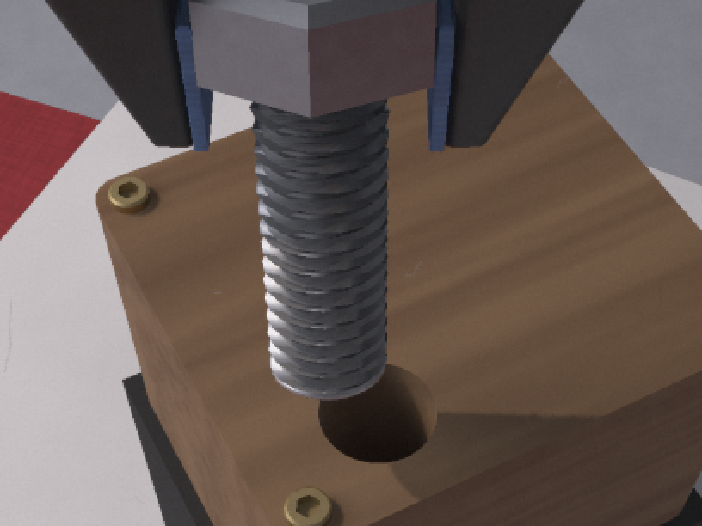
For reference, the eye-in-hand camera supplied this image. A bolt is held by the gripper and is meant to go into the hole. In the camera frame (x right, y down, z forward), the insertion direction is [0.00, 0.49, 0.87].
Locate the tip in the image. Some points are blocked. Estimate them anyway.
(328, 365)

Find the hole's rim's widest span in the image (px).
118 px

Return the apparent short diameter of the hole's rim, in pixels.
99 px

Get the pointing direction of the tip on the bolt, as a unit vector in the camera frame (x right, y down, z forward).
[0.01, 0.73, 0.68]

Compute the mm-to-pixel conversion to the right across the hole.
6.8

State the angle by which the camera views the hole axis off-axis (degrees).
32.6°

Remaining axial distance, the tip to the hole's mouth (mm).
15.6 mm

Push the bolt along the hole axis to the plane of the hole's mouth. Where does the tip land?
(330, 427)

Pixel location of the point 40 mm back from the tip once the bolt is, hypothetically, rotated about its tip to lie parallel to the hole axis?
(322, 147)

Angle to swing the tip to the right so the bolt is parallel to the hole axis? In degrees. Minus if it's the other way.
-0.8

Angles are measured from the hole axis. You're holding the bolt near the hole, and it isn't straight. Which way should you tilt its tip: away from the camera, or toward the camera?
away

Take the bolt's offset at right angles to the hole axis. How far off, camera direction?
2.6 mm too close to the camera.

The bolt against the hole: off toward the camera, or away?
toward the camera

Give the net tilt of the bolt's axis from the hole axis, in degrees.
17.8°
